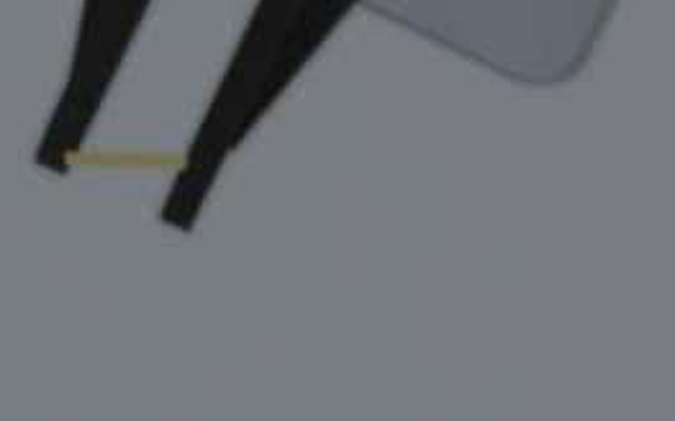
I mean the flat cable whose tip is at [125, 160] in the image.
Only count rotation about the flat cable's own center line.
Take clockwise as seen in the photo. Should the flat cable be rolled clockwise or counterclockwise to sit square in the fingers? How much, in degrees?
clockwise, 22°

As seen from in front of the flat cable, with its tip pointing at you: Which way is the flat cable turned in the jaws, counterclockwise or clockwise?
counterclockwise

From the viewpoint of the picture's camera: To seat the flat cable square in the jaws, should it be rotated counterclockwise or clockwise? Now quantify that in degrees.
clockwise, 22°
